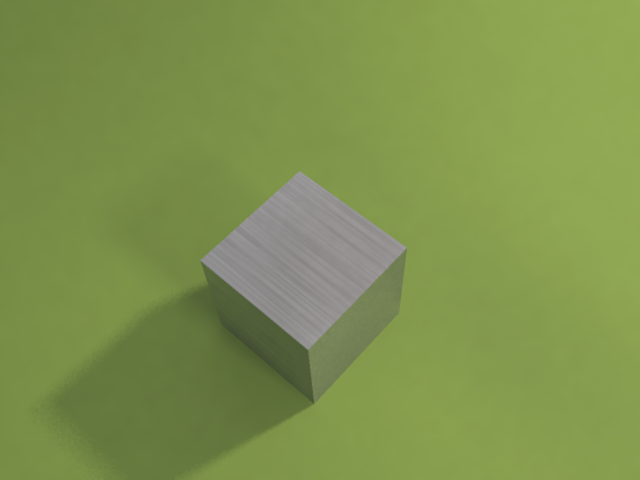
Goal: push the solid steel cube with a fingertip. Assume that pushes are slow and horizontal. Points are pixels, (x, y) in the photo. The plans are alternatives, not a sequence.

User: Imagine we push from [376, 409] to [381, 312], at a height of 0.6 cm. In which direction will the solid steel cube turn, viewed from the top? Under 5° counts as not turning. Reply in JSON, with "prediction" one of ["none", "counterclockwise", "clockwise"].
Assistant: {"prediction": "counterclockwise"}

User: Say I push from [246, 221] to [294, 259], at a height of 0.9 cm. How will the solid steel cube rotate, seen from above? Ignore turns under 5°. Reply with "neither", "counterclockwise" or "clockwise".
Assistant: clockwise

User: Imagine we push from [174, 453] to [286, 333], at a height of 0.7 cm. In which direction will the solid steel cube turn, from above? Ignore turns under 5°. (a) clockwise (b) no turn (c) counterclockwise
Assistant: b

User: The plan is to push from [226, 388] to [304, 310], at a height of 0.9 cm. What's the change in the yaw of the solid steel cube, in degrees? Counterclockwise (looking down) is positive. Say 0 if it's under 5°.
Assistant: 0

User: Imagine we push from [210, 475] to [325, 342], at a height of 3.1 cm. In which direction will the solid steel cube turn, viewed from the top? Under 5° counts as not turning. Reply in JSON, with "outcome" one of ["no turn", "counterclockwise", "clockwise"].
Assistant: {"outcome": "counterclockwise"}

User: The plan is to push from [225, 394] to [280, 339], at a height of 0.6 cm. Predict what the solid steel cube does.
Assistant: It slides along with almost no turn.
